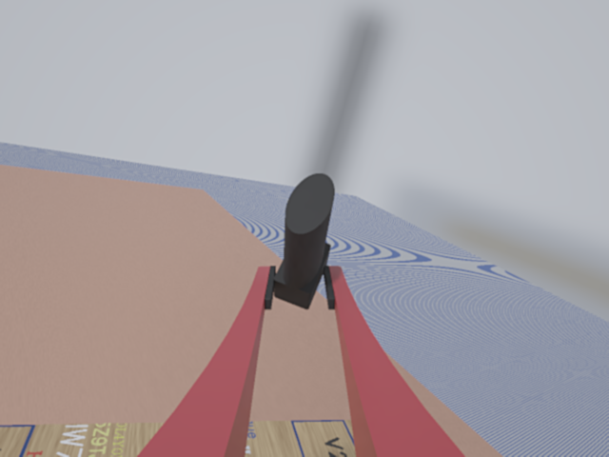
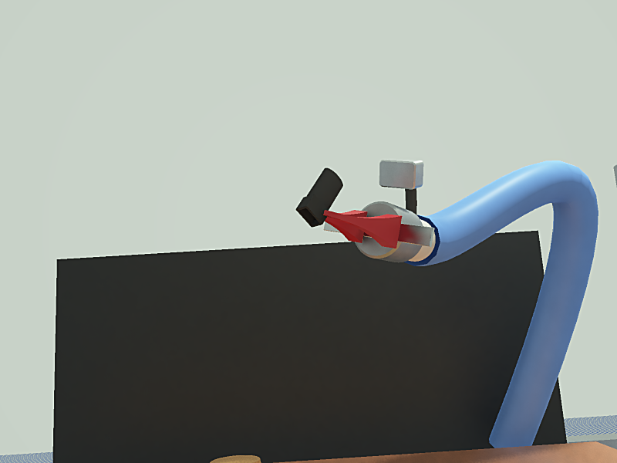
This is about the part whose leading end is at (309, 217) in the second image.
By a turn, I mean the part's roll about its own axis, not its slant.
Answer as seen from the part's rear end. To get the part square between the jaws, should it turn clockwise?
No

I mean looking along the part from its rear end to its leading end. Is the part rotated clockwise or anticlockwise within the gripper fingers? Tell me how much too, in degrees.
22° clockwise

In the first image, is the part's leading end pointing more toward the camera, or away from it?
Away
